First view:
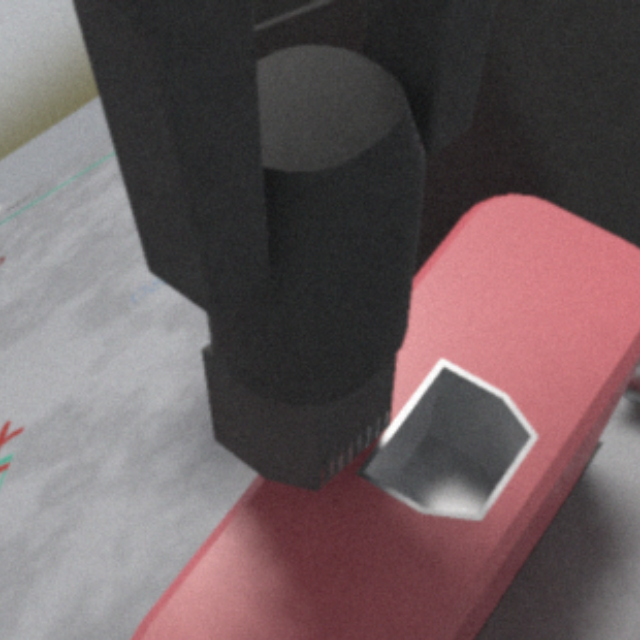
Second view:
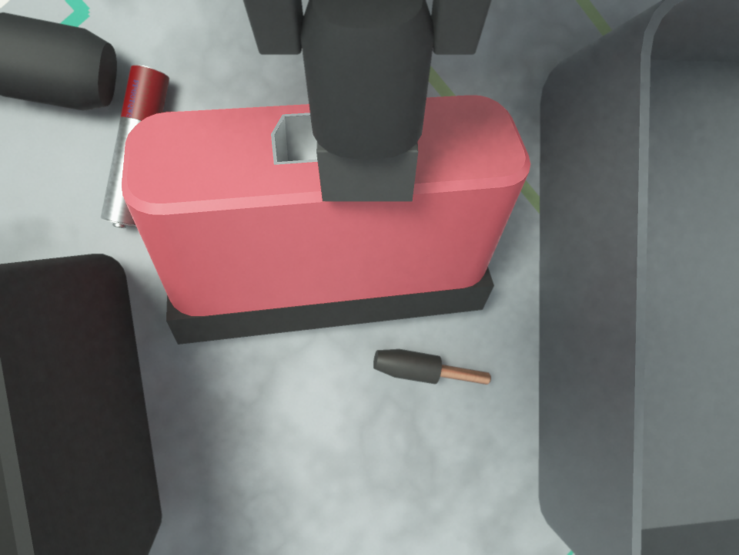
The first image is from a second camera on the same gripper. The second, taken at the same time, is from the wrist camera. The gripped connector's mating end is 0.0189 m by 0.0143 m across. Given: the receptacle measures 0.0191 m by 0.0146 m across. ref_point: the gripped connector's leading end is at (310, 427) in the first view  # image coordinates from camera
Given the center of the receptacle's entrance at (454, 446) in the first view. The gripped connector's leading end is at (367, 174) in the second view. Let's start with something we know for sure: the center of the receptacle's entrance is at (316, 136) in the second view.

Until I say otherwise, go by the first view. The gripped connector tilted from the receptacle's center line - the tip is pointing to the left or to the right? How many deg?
Right, 2 degrees
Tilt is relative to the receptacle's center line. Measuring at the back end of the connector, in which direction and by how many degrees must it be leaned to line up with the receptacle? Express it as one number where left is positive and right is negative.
-2°
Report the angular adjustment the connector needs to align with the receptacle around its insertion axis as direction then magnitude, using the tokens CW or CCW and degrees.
CCW 9
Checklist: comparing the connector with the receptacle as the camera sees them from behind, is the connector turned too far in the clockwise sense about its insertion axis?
Yes
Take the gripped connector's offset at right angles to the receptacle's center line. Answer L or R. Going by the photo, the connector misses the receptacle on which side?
L
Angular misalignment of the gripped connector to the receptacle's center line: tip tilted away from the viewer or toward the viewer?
Toward
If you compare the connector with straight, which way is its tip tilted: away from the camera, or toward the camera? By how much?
Toward the camera, 6 degrees
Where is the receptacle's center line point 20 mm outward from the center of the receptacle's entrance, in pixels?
(482, 346)
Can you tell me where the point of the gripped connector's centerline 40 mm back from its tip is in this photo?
(307, 134)
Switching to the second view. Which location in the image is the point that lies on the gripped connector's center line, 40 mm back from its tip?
(367, 10)
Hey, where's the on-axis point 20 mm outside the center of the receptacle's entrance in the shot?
(315, 61)
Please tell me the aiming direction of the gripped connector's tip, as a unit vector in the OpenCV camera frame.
[0.00, 0.47, 0.88]
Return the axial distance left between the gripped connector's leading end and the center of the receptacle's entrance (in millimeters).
2.5 mm
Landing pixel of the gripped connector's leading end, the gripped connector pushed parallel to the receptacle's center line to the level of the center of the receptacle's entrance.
(366, 182)
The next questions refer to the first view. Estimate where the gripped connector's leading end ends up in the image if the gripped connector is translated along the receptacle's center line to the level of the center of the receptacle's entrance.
(310, 438)
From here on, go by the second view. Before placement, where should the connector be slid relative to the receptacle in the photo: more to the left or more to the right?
It should be slid more to the left.
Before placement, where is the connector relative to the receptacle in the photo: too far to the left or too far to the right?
It's too far to the right.
